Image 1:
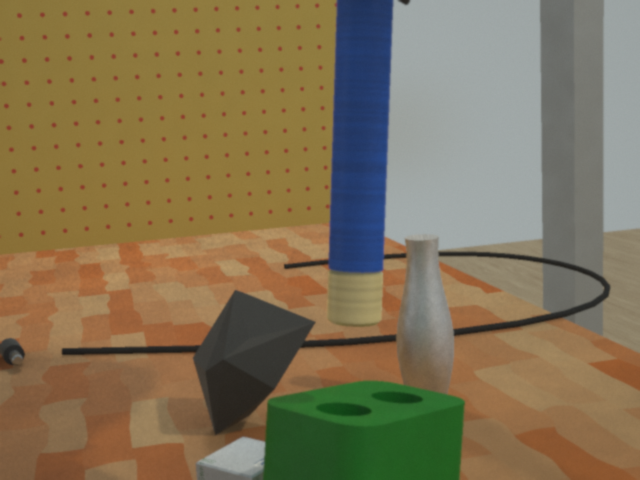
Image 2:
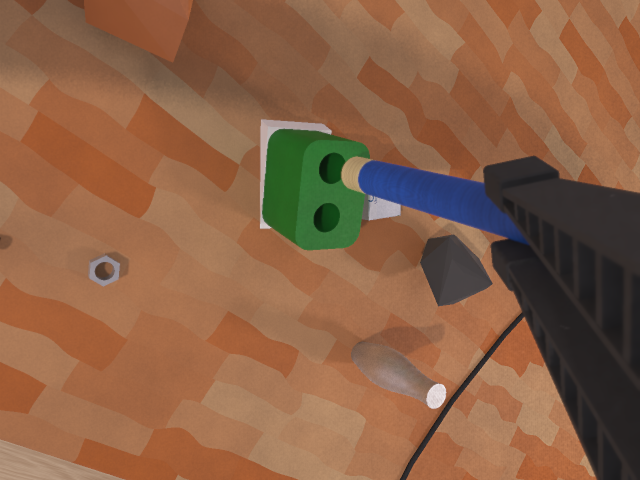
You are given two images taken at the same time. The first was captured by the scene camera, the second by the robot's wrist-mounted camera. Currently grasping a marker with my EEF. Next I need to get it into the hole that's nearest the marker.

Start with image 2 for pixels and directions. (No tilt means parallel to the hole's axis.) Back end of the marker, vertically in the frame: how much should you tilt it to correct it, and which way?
3°, down
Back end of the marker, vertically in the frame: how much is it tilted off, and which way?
3°, up
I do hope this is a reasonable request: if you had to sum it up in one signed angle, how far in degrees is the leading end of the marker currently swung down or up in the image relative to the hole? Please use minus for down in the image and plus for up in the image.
-3°
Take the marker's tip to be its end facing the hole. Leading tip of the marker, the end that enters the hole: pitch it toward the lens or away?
Toward the lens
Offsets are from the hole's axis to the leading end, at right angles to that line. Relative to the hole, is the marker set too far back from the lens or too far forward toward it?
Too far forward toward the lens, 4.2 mm.
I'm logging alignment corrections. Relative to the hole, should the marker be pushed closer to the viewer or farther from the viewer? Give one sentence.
It should be pushed farther from the viewer.
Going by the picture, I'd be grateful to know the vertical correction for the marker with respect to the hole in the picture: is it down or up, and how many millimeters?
Down, 1.5 mm
